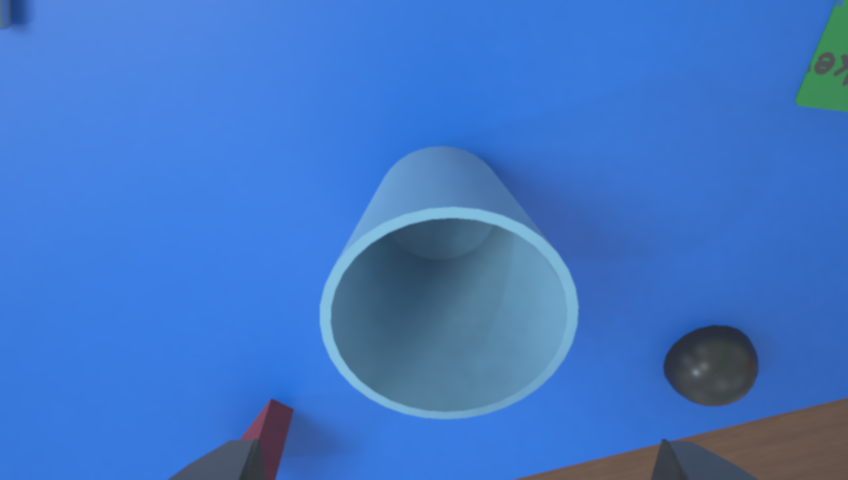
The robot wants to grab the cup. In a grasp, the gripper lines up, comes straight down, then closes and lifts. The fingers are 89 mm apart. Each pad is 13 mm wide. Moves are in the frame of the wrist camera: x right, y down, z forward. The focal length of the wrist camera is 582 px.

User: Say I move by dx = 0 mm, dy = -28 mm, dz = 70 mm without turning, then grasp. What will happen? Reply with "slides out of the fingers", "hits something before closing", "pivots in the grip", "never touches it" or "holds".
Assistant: holds

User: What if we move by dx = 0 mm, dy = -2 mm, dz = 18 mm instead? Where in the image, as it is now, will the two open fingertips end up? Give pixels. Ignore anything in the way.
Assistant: [282, 425] and [627, 426]

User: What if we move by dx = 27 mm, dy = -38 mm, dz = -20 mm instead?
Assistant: [375, 299] and [835, 301]
